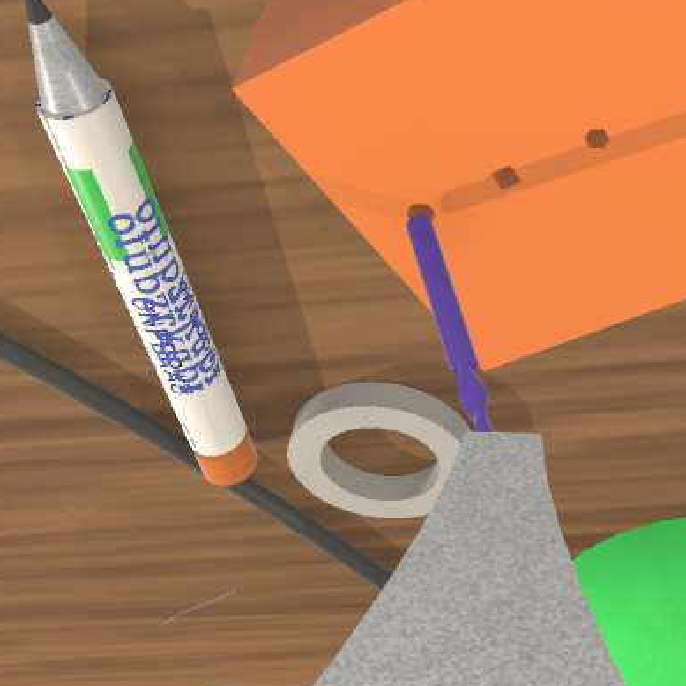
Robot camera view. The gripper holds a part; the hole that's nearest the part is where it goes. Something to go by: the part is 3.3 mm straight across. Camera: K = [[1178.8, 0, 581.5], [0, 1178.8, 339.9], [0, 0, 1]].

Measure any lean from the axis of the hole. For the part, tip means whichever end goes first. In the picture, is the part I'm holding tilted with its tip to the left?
Yes
